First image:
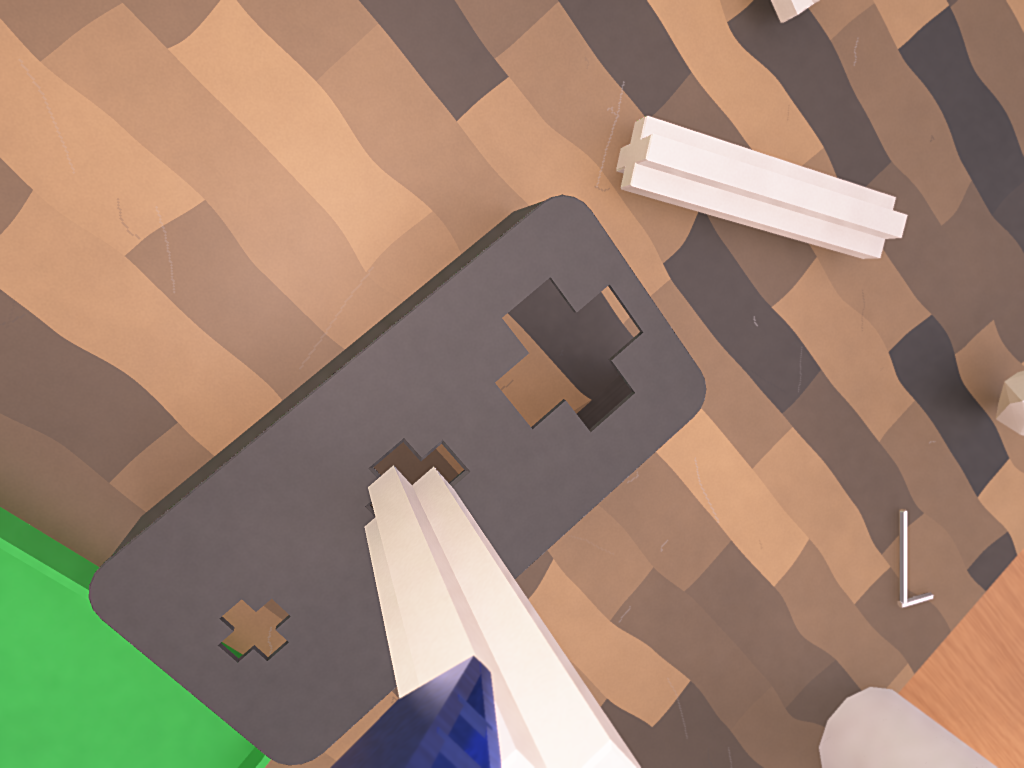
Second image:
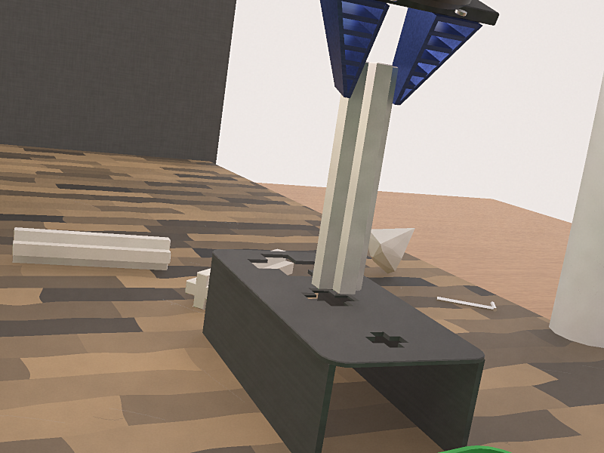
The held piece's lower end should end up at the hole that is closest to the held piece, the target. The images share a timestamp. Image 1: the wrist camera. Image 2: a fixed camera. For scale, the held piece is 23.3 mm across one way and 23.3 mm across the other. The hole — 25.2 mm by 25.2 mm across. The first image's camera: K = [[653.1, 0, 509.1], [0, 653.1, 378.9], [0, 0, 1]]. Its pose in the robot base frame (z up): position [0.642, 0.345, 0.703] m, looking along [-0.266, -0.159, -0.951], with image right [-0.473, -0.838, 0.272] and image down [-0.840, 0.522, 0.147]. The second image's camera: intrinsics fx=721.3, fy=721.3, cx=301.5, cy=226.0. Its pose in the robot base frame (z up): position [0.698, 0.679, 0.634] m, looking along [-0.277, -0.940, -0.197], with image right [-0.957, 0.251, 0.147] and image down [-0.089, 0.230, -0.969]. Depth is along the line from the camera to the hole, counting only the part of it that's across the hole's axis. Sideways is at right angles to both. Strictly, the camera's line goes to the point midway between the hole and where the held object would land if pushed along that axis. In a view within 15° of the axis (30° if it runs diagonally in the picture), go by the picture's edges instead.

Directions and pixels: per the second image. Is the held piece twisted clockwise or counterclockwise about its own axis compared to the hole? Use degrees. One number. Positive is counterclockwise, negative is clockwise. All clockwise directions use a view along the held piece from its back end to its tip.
0
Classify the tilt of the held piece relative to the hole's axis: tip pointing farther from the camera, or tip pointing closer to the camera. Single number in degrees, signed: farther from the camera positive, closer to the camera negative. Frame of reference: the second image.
-1
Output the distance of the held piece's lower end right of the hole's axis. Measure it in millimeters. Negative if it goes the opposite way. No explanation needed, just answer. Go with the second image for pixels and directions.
2
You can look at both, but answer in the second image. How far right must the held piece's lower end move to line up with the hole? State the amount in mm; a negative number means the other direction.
-2
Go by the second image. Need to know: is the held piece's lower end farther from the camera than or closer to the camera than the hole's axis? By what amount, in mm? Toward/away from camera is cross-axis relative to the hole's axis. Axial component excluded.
closer, 4 mm
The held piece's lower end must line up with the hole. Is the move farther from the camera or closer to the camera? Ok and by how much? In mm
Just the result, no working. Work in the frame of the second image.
farther, 4 mm
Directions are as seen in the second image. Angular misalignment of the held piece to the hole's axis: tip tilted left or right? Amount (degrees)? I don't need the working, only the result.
0°
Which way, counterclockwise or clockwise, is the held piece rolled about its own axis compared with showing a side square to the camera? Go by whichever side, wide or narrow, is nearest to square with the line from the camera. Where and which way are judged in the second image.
counterclockwise
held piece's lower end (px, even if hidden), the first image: (409, 507)
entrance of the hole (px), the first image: (418, 488)
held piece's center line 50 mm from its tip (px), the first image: (446, 593)
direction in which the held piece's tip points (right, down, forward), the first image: [-0.28, -0.14, 0.95]
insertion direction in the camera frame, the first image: [-0.27, -0.15, 0.95]
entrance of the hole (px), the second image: (330, 297)
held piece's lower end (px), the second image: (336, 287)
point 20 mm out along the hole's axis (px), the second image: (336, 258)
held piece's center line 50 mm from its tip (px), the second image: (352, 187)
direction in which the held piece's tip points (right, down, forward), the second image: [-0.15, 0.97, 0.19]
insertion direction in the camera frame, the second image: [-0.15, 0.97, 0.20]
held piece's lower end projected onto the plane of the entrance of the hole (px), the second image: (334, 299)
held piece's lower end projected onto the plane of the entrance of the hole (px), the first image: (406, 499)
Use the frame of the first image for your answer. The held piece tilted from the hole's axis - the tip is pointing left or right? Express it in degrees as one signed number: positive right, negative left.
-1
